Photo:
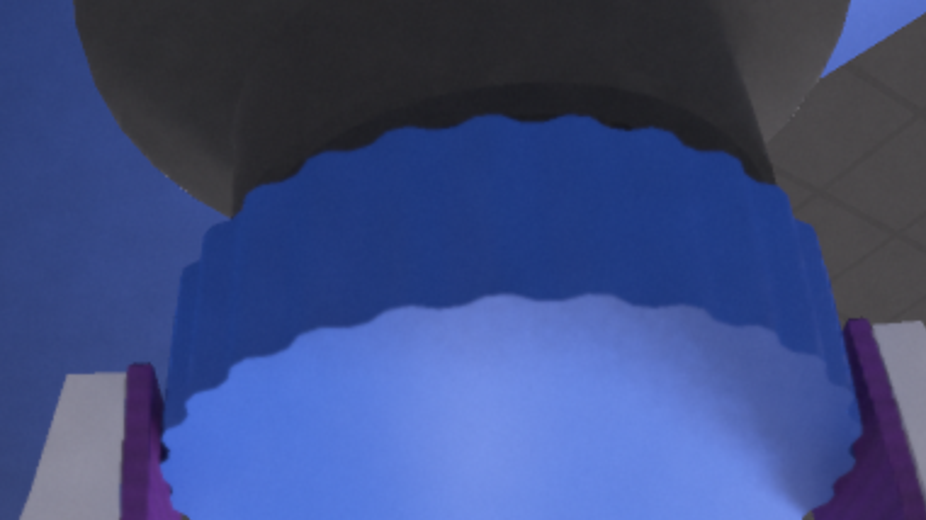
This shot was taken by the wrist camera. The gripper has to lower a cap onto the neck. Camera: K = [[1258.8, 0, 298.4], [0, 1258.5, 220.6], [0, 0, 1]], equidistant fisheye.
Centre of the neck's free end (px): [510, 271]
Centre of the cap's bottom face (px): [503, 335]
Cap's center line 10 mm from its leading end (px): [510, 467]
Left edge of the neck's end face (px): [248, 304]
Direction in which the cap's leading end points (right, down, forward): [0.04, -0.79, 0.61]
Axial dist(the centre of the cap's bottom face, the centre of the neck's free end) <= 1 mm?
No
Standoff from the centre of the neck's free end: 5.7 mm
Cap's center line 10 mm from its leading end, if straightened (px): [518, 466]
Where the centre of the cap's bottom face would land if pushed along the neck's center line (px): [495, 268]
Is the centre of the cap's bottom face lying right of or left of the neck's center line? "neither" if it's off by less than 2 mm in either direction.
neither
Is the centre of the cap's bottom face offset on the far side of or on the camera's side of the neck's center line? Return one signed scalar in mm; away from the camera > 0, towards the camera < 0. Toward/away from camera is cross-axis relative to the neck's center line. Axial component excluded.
-0.5
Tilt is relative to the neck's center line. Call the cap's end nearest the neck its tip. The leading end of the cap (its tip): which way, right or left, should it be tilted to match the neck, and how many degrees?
Left, 3°
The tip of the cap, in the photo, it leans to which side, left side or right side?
right
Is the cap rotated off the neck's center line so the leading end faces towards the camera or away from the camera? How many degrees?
0 degrees
